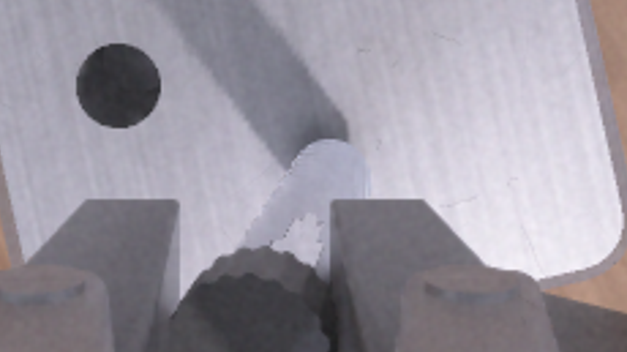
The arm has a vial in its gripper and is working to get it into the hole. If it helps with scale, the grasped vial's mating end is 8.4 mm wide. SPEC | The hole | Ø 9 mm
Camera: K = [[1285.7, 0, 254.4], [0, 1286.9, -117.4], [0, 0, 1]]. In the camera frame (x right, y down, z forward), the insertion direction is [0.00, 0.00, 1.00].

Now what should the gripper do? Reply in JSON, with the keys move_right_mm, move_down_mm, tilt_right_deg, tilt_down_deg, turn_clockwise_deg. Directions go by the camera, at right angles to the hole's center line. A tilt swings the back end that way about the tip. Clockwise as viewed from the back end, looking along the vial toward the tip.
{"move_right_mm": -22.2, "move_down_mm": -8.8, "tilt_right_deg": 9, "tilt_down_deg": 1, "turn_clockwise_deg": 0}
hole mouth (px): [118, 85]
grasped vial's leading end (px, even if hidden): [331, 178]
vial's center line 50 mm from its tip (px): [255, 339]
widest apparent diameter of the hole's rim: 85 px
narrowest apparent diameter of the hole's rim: 84 px
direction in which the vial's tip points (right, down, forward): [0.16, 0.02, 0.99]
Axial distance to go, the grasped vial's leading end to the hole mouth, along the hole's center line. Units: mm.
Unclear when looking along the axis: roughly 0 to 8 mm. A side view would settle it.
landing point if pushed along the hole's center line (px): [329, 170]
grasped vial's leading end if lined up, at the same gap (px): [114, 92]
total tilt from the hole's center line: 9 deg
